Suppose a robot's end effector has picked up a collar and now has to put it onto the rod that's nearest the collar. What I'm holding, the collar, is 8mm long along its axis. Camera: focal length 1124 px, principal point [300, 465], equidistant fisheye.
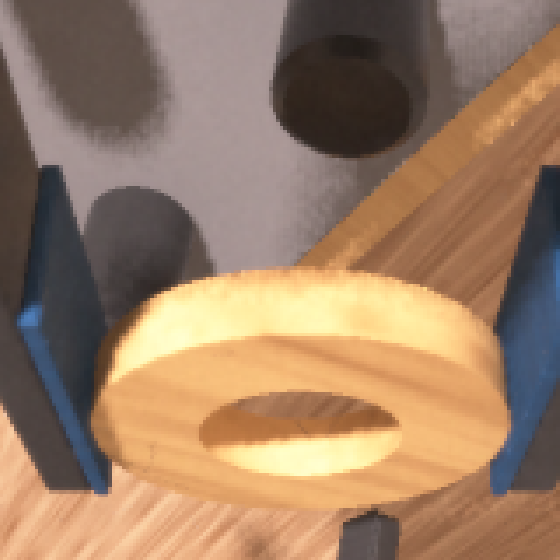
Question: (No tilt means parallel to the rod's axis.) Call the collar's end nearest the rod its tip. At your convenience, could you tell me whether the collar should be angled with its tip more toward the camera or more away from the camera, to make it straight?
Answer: Away

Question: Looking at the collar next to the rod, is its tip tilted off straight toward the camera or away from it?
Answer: Its tip is tilted off toward the camera.

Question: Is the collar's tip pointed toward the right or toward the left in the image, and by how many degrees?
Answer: Toward the left, 6°

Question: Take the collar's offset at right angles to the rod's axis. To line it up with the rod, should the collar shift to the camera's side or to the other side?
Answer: the camera's side

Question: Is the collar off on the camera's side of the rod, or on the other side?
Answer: the other side

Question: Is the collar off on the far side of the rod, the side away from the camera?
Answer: Yes

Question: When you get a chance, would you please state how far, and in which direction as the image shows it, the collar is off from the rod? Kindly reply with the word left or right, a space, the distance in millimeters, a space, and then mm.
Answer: left 2.1 mm

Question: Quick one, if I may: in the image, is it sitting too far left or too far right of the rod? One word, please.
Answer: left
